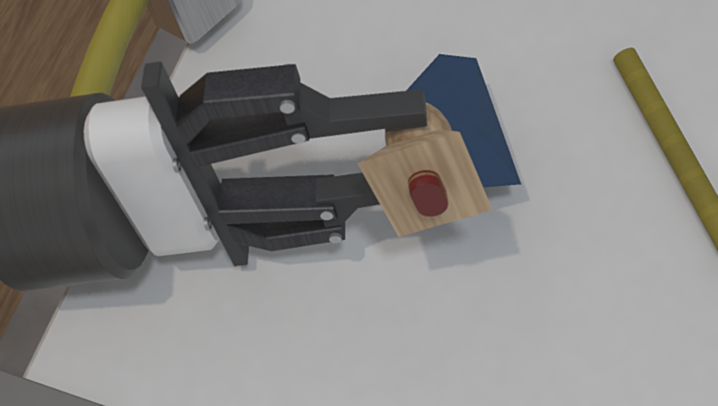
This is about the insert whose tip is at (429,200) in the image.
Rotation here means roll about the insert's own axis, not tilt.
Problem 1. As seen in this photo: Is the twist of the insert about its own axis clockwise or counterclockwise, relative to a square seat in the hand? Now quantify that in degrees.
counterclockwise, 9°

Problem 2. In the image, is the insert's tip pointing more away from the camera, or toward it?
toward
